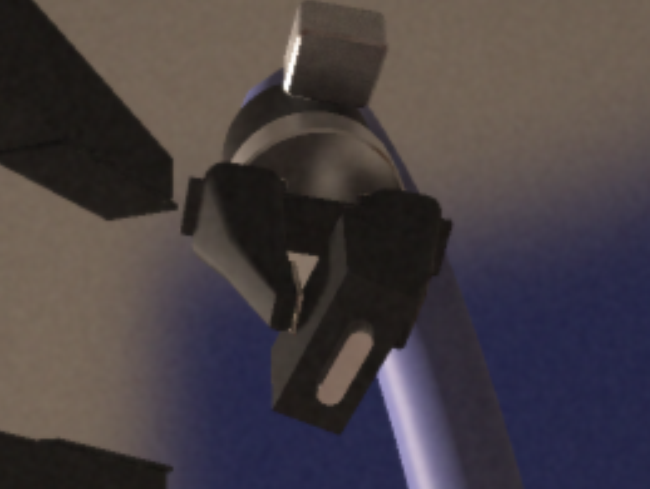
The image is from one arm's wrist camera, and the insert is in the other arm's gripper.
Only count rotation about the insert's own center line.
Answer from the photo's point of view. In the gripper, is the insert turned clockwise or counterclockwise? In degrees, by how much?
Clockwise, 12.3°
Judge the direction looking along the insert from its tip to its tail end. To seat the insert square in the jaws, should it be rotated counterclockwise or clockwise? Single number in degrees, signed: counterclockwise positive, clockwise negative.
+12.3
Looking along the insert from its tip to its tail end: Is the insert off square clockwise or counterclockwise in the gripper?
Clockwise
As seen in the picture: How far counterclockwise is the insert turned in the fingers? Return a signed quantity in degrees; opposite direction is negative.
-12.3
